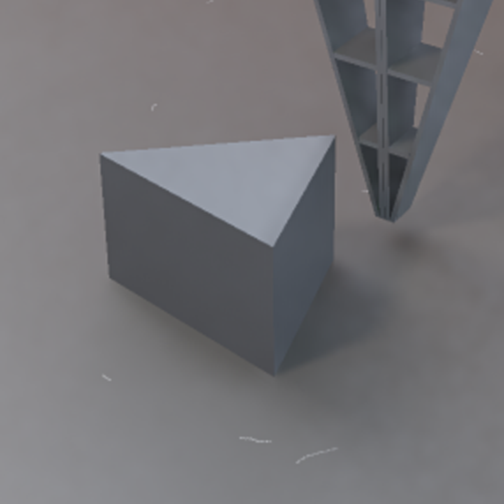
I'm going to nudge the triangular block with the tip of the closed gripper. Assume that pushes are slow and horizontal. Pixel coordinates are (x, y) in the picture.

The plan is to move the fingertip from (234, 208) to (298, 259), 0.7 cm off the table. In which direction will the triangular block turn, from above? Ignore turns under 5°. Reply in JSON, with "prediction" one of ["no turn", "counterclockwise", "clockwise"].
{"prediction": "clockwise"}

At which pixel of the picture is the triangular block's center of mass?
(236, 240)

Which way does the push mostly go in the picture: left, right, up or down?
right
